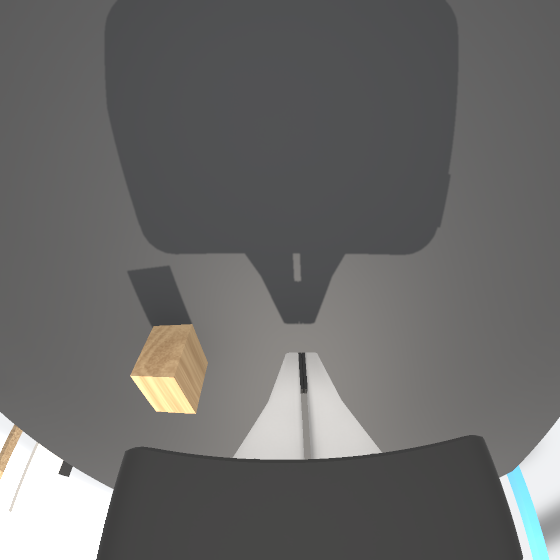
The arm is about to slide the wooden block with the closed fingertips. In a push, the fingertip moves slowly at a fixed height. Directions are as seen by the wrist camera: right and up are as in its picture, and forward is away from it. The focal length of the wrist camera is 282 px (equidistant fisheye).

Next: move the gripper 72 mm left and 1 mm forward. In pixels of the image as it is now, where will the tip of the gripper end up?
(162, 350)

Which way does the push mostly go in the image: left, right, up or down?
left

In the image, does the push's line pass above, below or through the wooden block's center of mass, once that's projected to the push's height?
Above it

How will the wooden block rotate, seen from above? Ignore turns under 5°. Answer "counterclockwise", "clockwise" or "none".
counterclockwise
